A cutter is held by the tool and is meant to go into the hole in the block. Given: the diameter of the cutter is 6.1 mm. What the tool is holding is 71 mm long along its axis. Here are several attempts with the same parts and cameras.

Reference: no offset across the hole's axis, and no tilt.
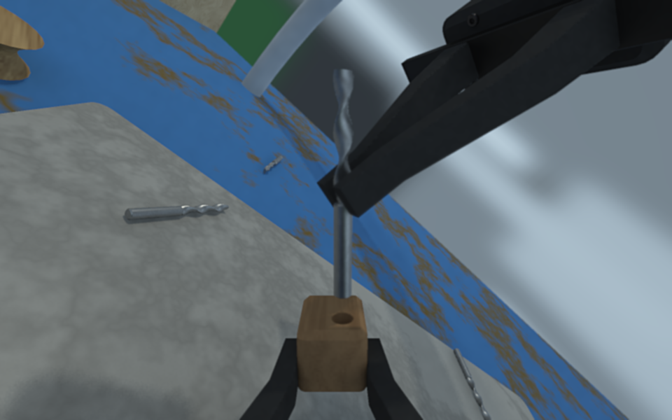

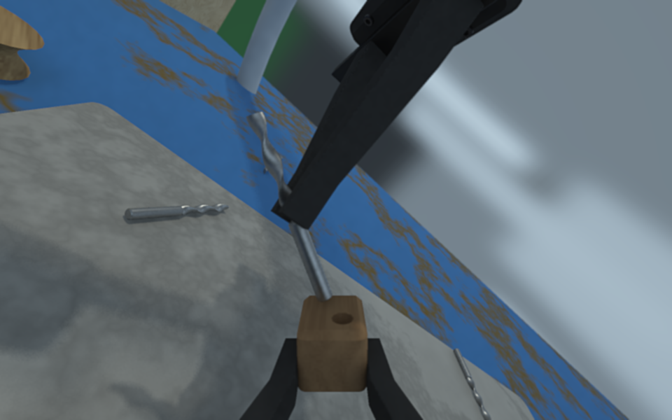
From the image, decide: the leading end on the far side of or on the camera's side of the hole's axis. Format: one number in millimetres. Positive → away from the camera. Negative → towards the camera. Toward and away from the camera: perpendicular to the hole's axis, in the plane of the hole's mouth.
11.2
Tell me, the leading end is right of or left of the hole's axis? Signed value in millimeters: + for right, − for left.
-6.1
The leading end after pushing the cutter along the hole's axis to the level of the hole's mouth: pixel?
[325, 301]
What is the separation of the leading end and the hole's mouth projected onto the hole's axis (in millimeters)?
1.4 mm

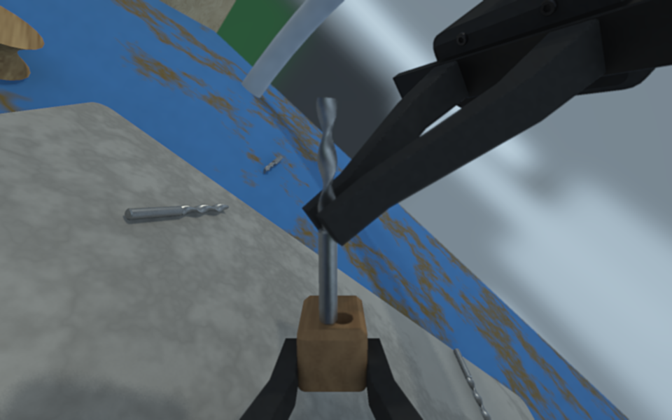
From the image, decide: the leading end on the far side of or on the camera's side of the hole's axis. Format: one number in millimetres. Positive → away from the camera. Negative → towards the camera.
-2.4
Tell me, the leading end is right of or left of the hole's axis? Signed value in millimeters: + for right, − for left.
-4.8
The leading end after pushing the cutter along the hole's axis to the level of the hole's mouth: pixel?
[328, 321]
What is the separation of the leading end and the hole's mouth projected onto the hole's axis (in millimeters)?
0.5 mm

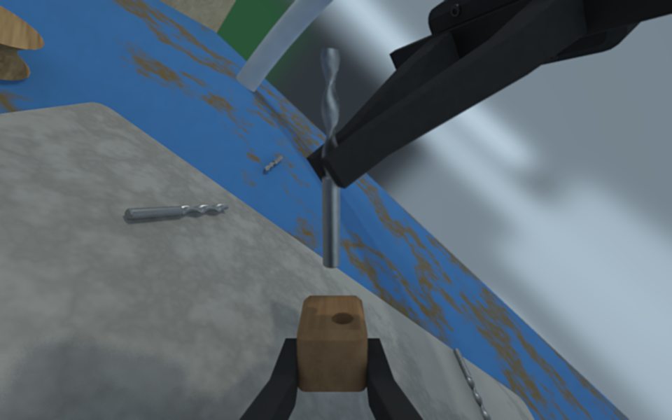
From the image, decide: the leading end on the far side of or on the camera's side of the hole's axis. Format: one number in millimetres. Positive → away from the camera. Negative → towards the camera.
7.4
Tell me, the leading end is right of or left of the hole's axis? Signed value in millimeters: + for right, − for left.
-3.9
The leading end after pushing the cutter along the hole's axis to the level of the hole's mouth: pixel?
[331, 306]
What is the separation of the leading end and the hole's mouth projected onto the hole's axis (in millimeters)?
16.1 mm

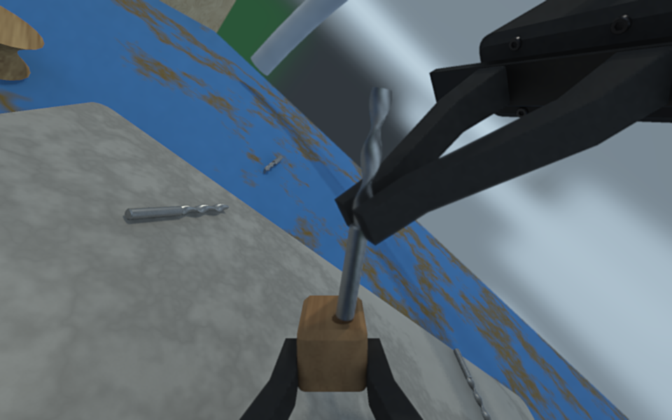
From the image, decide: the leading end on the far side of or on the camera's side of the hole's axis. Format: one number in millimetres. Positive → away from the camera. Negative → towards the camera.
-3.9
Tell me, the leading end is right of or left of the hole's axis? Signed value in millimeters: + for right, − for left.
0.7
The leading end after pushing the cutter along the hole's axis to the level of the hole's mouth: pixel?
[344, 324]
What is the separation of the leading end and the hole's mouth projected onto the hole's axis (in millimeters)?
2.9 mm

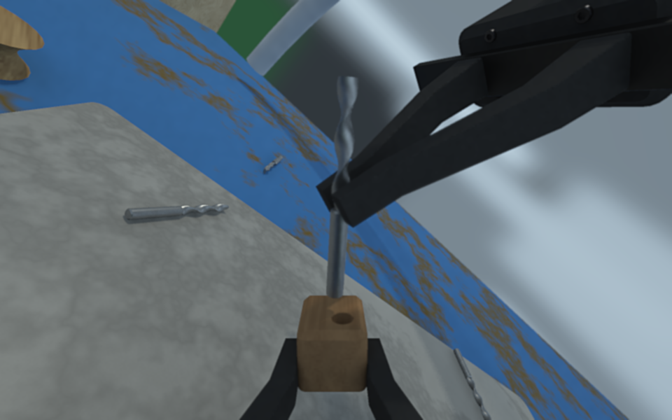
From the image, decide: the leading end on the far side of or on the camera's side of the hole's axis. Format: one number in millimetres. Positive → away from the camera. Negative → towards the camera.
4.4
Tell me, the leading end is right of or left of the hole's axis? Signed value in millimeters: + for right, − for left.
-2.8
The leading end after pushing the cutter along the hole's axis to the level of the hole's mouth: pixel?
[334, 311]
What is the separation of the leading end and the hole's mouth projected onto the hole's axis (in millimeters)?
6.5 mm

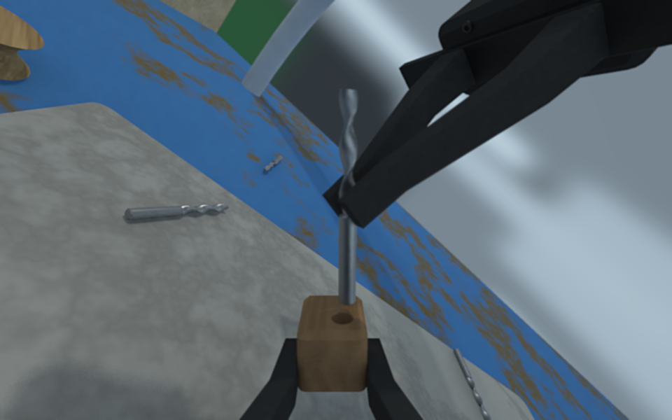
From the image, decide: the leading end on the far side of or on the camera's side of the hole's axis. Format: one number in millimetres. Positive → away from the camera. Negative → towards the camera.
4.2
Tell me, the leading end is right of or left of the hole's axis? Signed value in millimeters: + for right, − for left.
1.6
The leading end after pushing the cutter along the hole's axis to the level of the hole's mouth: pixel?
[347, 311]
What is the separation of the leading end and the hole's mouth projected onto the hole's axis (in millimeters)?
3.8 mm

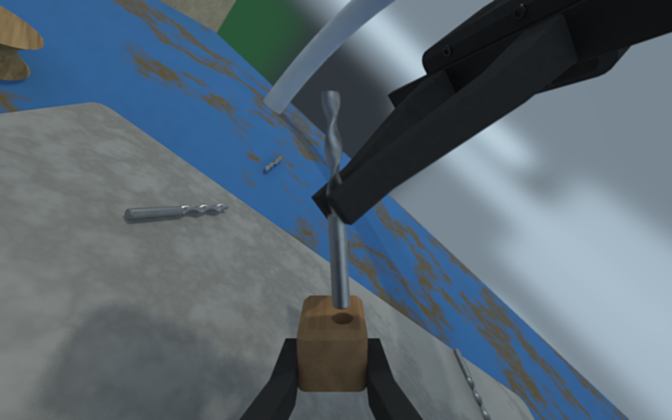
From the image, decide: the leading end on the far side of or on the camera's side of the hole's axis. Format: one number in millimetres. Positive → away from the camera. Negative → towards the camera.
0.0
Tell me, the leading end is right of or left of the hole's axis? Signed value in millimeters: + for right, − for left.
-0.4
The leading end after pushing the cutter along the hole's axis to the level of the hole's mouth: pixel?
[341, 317]
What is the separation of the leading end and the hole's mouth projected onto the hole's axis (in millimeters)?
4.3 mm
